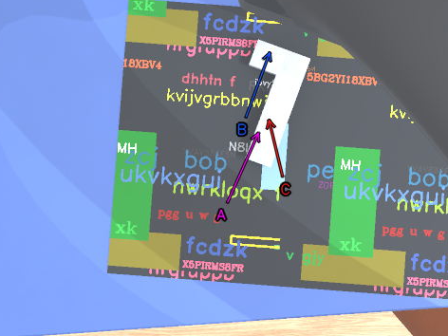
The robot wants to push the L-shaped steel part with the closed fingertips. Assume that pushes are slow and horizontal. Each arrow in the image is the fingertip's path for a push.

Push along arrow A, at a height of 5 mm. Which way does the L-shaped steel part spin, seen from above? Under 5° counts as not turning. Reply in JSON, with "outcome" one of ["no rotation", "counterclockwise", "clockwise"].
{"outcome": "no rotation"}
